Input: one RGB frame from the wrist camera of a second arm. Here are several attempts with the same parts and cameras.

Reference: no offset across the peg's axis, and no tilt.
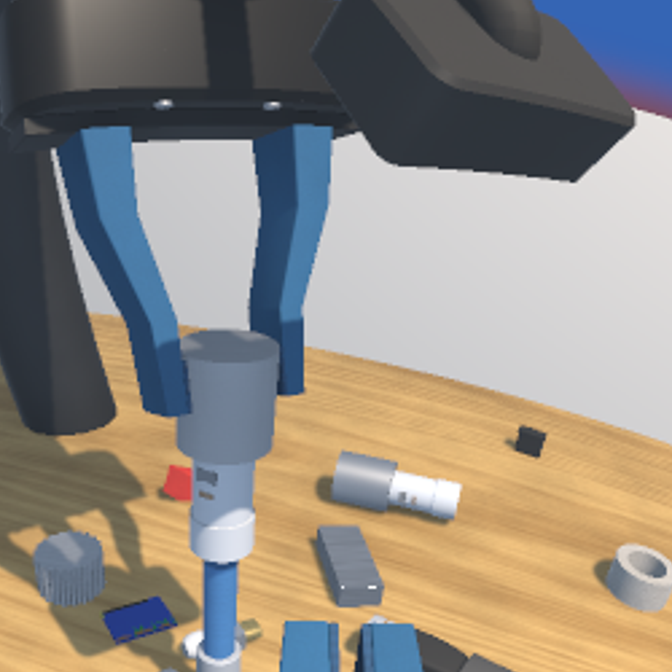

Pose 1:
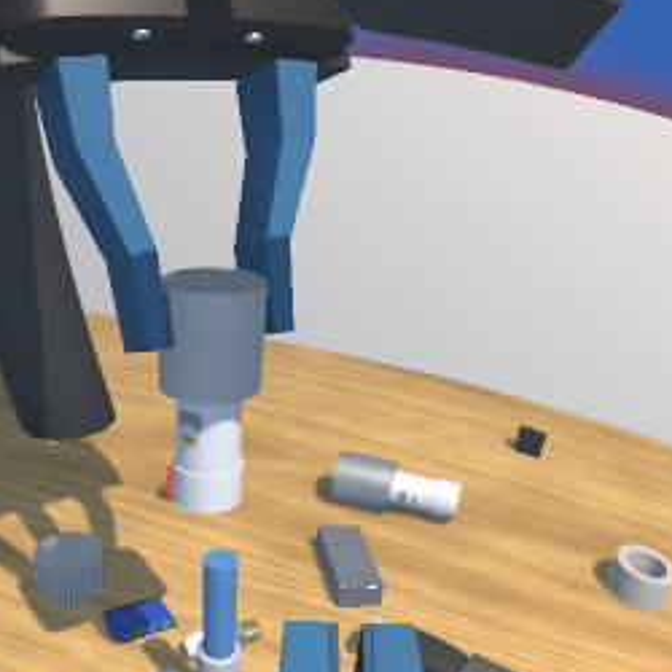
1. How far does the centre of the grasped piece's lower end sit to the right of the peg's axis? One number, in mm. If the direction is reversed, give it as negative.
-5
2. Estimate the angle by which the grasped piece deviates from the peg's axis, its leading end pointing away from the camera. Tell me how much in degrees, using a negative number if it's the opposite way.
0
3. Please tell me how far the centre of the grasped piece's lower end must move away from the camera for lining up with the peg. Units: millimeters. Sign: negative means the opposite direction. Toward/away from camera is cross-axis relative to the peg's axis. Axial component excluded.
+3
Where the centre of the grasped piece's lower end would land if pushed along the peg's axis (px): (206, 563)

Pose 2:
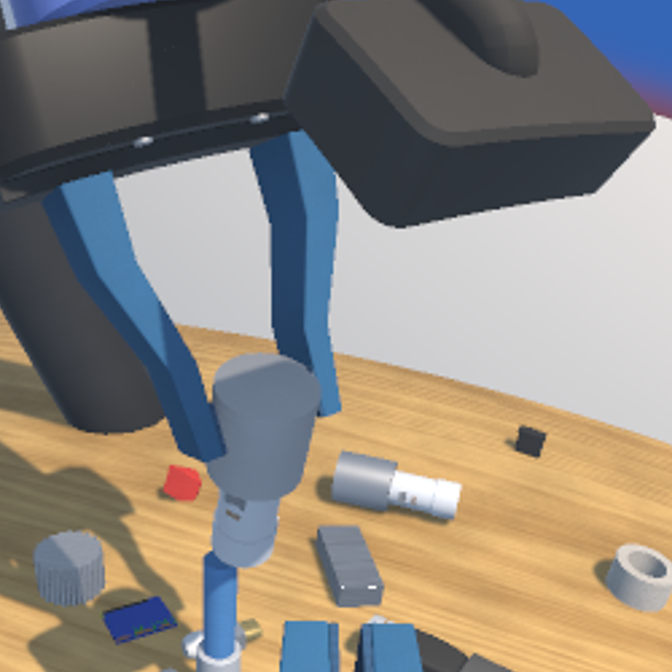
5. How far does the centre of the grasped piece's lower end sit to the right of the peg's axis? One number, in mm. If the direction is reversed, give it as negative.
+8
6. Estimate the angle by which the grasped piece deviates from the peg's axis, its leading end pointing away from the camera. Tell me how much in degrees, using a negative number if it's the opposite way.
+17
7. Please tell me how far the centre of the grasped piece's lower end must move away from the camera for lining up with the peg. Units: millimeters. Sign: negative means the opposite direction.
-5
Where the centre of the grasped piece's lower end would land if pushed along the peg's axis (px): (241, 551)

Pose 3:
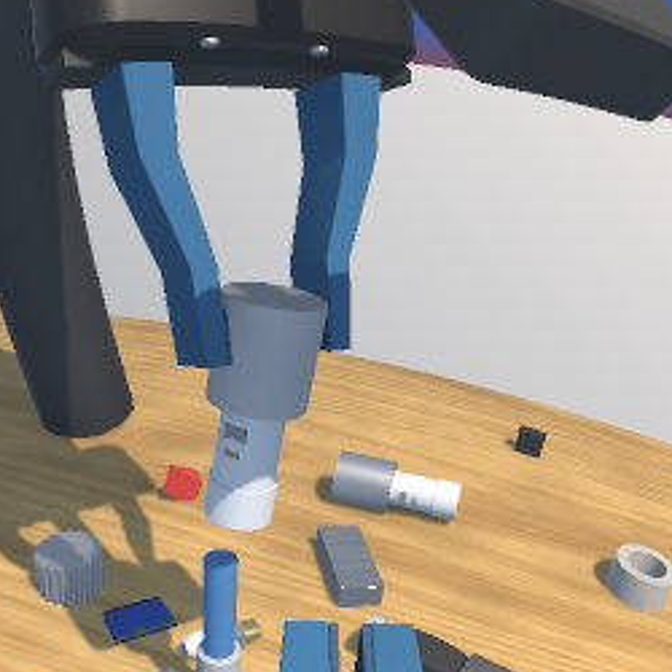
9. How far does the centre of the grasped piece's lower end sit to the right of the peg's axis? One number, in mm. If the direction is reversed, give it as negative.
+5
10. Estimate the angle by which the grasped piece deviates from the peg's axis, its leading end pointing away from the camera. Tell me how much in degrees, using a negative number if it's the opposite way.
-2
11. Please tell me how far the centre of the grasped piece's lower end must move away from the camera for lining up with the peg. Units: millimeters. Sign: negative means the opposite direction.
+8
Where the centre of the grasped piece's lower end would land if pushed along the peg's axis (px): (235, 573)

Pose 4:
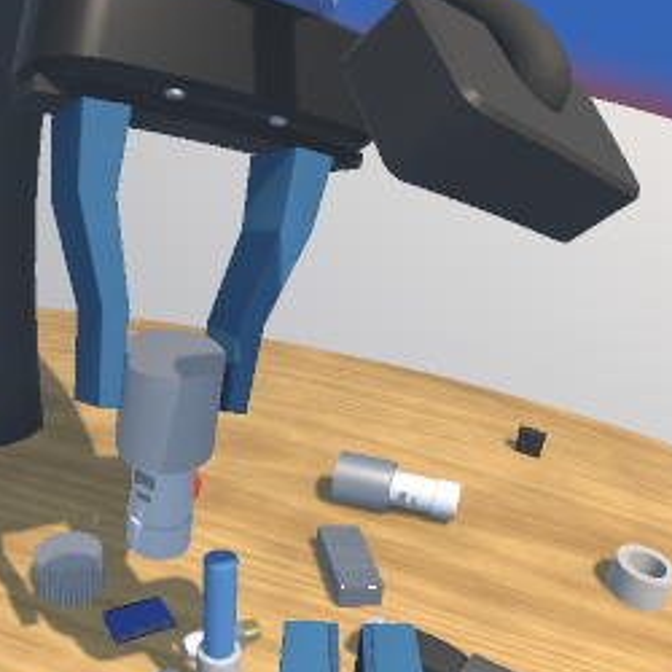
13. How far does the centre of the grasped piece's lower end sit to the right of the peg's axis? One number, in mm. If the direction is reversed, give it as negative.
-22
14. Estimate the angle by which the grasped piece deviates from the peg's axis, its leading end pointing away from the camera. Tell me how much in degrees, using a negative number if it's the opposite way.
+8
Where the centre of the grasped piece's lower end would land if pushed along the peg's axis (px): (159, 557)
